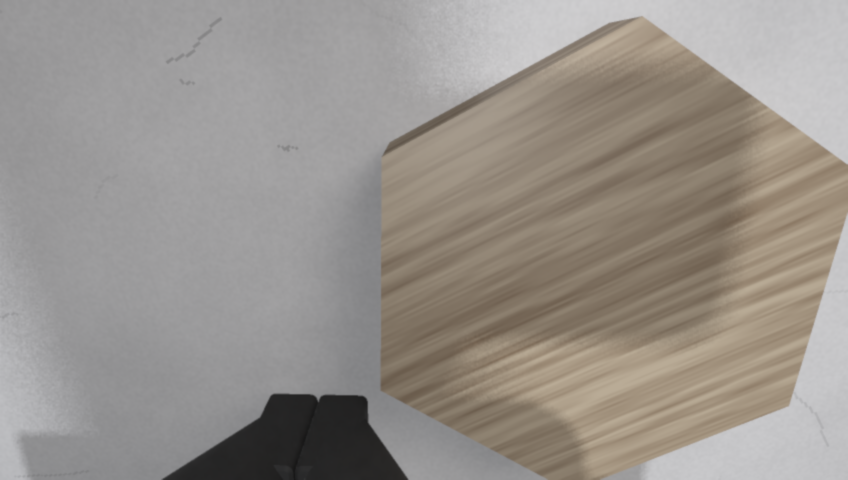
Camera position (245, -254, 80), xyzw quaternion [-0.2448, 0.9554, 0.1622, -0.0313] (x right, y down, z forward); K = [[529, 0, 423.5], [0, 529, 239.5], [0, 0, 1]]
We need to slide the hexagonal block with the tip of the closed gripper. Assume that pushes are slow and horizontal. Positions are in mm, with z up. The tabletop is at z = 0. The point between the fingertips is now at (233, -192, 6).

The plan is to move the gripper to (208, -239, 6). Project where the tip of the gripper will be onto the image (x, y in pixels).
(601, 273)

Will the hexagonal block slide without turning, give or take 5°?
Yes.
